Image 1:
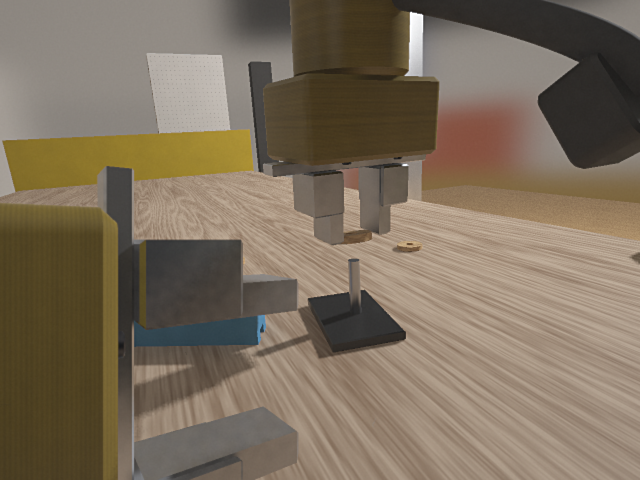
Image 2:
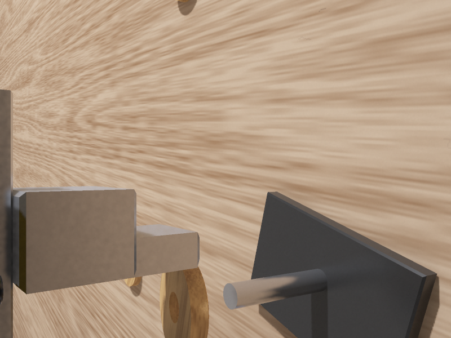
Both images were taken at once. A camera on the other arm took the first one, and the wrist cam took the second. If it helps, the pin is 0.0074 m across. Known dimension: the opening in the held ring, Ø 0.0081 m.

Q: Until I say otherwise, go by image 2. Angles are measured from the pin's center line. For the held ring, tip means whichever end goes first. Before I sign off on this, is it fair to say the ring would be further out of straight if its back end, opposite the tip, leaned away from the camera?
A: Yes

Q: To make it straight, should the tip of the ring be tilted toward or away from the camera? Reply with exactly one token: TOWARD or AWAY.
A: AWAY

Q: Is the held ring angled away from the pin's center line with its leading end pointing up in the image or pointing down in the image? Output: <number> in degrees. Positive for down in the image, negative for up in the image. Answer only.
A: 3

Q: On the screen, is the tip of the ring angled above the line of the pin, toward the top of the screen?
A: No

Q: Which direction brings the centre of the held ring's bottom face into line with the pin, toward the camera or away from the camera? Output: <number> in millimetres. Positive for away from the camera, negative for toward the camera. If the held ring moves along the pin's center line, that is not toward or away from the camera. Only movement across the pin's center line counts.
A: -0.7

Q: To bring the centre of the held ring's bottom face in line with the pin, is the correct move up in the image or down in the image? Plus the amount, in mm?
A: Up, 0.5 mm
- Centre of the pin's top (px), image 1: [353, 260]
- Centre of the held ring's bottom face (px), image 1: [351, 240]
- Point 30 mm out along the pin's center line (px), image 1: [351, 213]
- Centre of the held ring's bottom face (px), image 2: [190, 305]
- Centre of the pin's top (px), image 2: [230, 296]
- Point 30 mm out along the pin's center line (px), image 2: [130, 314]
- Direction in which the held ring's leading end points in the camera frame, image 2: [0.90, 0.02, 0.43]
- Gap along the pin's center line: 12.5 mm
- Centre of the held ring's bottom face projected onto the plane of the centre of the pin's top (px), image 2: [229, 298]
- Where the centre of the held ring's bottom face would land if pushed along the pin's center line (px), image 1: [352, 260]

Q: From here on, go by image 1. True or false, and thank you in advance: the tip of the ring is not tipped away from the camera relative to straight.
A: True

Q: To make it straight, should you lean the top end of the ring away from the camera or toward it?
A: toward
